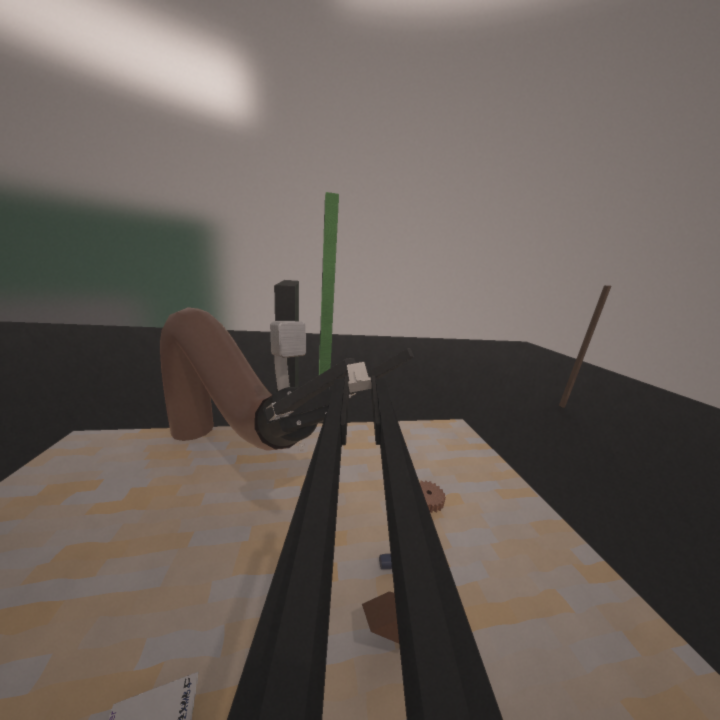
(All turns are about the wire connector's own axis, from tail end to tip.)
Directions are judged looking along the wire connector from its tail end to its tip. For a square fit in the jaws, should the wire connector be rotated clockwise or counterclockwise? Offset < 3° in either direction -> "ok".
clockwise
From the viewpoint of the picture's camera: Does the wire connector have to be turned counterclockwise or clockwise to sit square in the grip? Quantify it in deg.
clockwise, 7.3°
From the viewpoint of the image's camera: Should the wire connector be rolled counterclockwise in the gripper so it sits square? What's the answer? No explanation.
no
